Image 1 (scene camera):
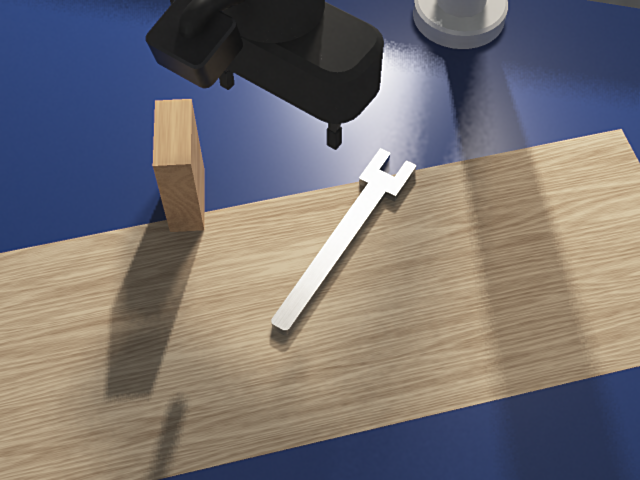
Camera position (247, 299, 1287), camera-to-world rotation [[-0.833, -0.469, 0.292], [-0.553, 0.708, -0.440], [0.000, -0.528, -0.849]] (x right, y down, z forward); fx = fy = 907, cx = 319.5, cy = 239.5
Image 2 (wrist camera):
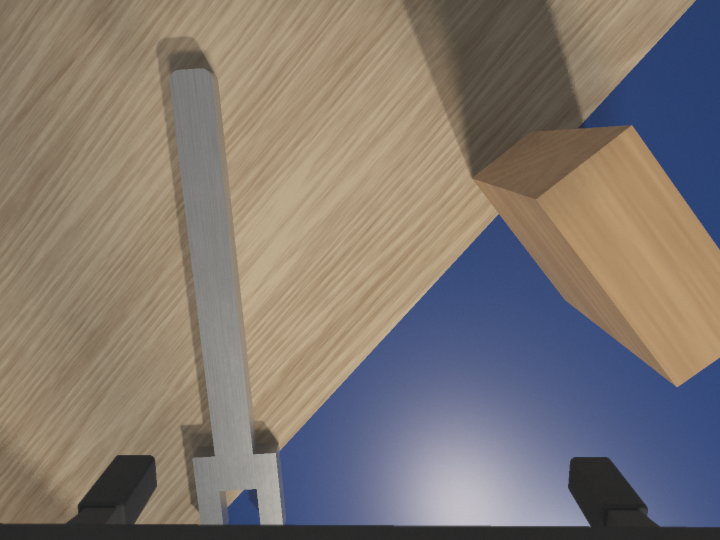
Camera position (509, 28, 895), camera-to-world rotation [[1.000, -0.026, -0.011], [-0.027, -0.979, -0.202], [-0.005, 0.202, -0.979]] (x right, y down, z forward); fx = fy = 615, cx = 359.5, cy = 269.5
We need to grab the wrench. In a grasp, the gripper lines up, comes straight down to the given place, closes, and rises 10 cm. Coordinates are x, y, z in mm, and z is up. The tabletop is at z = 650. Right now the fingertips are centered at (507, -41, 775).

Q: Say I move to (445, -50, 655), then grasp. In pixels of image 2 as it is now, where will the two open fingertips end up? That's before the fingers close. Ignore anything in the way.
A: (105, 342) and (319, 343)

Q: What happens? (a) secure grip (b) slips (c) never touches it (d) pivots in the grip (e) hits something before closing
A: a

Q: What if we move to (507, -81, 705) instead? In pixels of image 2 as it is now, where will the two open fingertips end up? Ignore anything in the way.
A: (236, 471) and (495, 472)

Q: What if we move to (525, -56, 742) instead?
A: (267, 456) and (591, 457)

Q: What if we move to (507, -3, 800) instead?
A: (84, 340) and (628, 342)

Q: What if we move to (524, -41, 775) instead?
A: (235, 469) and (648, 471)

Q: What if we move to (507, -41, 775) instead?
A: (156, 471) and (568, 473)

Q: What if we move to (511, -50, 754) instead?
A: (203, 459) and (554, 460)
